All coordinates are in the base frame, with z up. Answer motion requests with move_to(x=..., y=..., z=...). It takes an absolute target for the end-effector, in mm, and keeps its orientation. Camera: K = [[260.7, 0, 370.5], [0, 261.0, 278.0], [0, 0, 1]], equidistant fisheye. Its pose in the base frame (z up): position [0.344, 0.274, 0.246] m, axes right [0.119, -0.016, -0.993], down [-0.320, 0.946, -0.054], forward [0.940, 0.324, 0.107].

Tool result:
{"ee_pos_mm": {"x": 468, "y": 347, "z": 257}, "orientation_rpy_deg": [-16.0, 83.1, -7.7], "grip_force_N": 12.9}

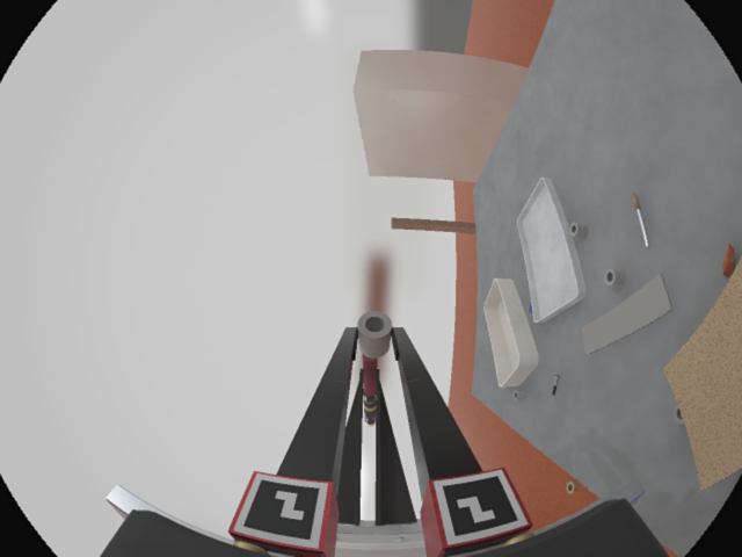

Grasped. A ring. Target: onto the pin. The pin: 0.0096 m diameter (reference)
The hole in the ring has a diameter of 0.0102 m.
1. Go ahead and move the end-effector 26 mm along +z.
move_to(x=468, y=347, z=283)
